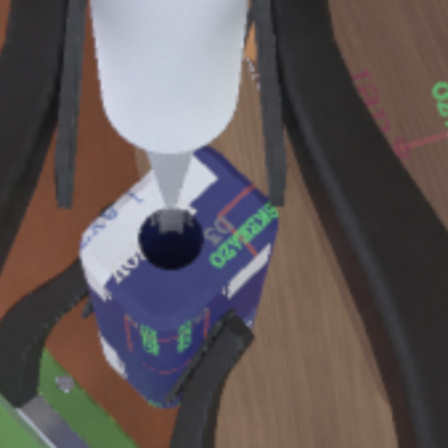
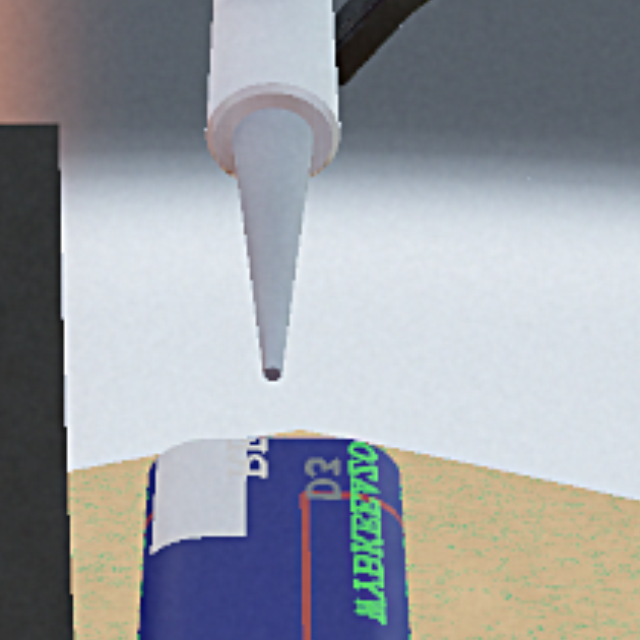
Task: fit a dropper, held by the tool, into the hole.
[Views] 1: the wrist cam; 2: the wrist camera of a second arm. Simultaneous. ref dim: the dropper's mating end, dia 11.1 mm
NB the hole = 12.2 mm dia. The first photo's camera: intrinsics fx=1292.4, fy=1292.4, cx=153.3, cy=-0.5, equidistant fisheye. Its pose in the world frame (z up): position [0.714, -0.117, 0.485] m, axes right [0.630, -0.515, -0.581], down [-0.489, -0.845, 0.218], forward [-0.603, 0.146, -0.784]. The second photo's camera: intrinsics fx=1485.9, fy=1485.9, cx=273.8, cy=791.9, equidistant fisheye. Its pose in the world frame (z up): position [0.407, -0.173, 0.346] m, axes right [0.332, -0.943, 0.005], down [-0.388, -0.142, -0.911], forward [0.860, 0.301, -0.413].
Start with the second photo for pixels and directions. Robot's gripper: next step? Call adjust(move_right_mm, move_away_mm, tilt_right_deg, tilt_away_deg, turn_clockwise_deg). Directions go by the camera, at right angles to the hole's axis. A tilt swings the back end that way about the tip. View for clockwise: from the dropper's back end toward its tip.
adjust(0.0, 0.0, 0, 0, 0)
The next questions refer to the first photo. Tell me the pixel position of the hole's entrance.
[170, 238]
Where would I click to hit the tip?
[170, 201]
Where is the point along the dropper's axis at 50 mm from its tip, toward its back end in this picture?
[169, 81]
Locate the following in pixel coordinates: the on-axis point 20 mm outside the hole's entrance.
[170, 204]
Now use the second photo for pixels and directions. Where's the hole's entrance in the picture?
[272, 516]
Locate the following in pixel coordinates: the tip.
[272, 374]
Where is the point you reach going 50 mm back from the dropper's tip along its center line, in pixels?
[272, 124]
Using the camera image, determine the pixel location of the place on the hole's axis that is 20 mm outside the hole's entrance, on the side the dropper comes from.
[272, 383]
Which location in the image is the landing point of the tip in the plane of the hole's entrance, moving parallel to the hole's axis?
[272, 516]
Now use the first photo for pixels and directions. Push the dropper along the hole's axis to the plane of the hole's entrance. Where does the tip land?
[170, 238]
